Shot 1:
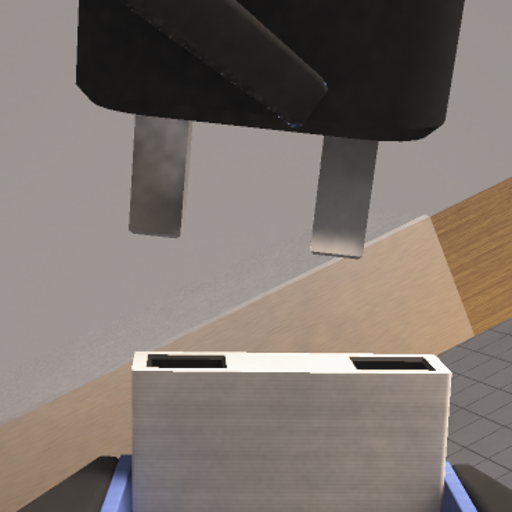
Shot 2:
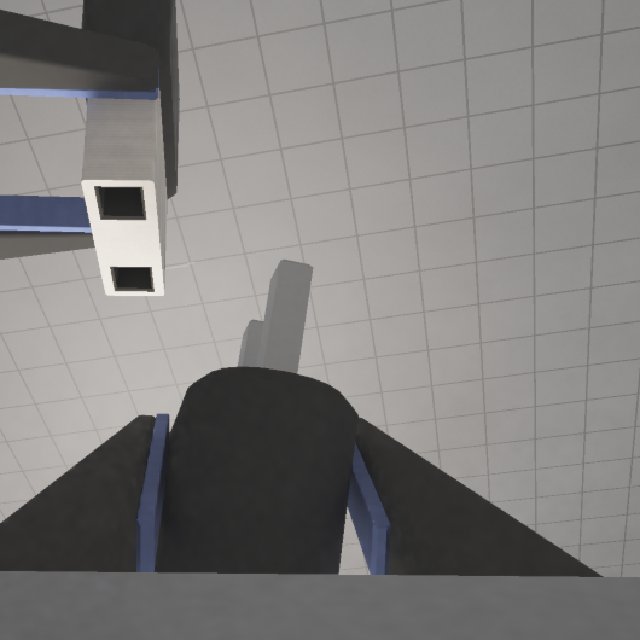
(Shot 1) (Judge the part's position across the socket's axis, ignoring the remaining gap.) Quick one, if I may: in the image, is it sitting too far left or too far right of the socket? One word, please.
left
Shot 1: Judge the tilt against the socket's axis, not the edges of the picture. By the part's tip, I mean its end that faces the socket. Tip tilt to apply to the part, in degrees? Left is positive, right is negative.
-4°
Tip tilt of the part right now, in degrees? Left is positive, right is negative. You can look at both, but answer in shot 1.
+4°
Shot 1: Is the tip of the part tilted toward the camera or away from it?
away
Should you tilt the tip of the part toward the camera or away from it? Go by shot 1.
toward
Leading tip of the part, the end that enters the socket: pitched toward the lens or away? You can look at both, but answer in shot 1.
Away
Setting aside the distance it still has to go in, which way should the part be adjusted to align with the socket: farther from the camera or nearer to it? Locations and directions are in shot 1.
Nearer
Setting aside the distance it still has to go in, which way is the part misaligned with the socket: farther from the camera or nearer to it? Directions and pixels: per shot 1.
Farther
